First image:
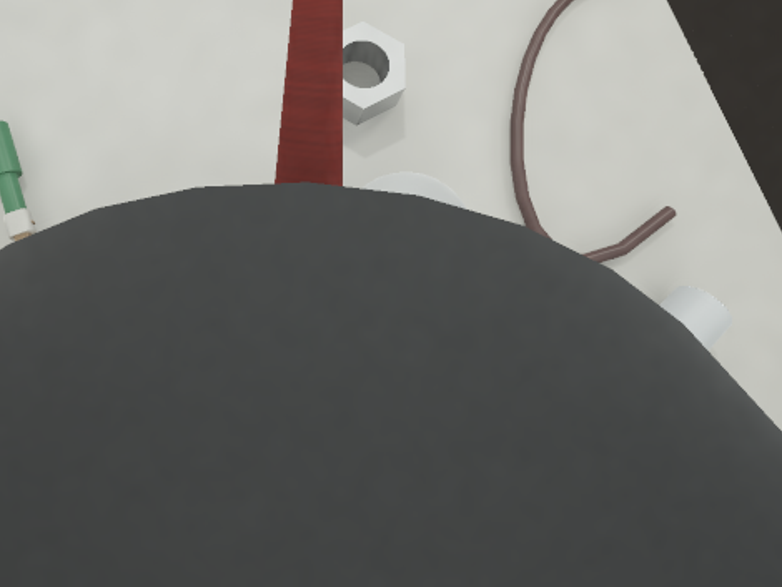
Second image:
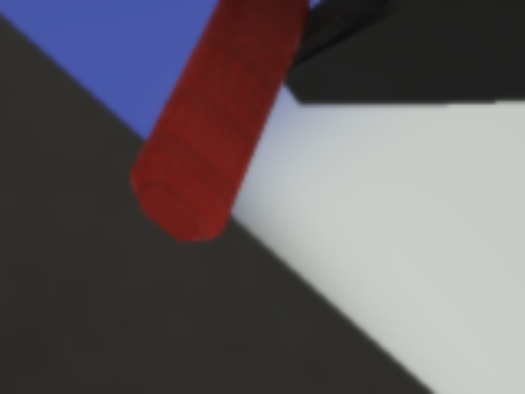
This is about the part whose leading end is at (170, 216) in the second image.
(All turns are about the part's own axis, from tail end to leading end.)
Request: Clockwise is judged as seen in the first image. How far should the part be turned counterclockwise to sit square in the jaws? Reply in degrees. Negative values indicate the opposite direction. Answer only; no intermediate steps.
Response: +13

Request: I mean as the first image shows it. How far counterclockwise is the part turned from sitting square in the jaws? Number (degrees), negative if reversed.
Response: -13

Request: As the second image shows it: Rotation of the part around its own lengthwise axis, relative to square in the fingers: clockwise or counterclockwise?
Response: Counterclockwise

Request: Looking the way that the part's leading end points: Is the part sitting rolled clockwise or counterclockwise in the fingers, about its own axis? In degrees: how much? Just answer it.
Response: Clockwise, 13°
